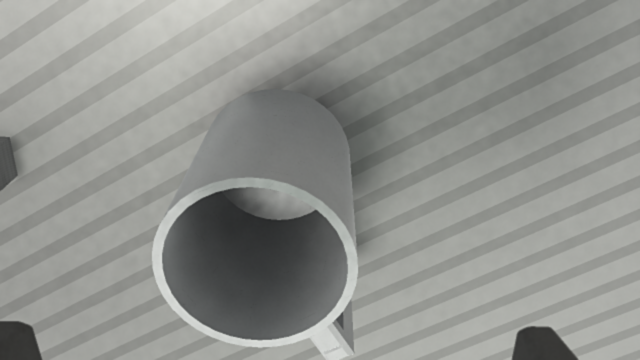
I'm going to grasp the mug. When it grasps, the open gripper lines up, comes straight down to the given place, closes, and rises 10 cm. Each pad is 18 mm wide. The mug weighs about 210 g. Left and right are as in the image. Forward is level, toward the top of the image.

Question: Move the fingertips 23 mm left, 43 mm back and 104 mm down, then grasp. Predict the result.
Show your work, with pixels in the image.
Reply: Open fingertips: [126, 244] and [364, 246]
Their height above the table: 67 mm
Way in: clear.
The fingers overlap it by 26 mm from their tips.
Width at the pads: 72 mm
Once gripped, the pads press on it about 5° from head-on.
Weight: about 210 g
Center of mass: [277, 209], 3 mm horizontally from the middle of where it's gripped
The pads can hold that.
Answer: It's held firmly, and lifts cleanly.

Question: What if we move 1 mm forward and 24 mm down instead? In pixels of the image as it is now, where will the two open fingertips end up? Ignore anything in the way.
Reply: [84, 276] and [483, 279]
